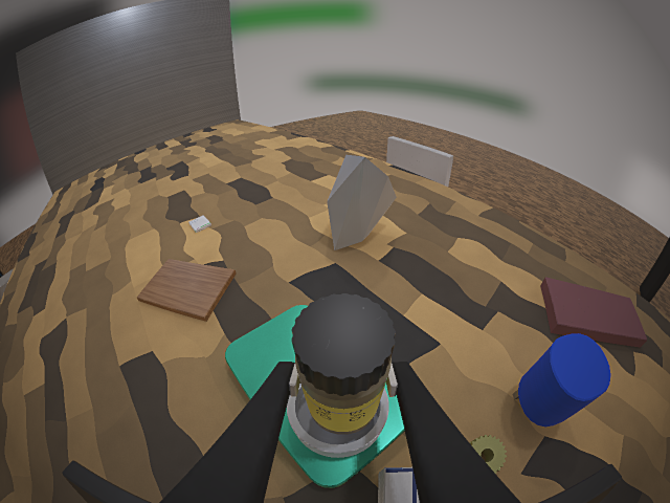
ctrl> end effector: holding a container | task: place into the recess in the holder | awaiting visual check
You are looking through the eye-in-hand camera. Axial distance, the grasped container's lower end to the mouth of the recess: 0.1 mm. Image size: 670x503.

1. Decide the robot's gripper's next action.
It's lined up and straight, so push it straight in.
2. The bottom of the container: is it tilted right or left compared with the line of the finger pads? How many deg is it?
0°
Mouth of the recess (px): (337, 404)
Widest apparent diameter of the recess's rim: 85 px
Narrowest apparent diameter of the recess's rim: 76 px
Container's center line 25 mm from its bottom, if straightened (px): (343, 382)
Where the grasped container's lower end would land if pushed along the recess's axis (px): (343, 404)
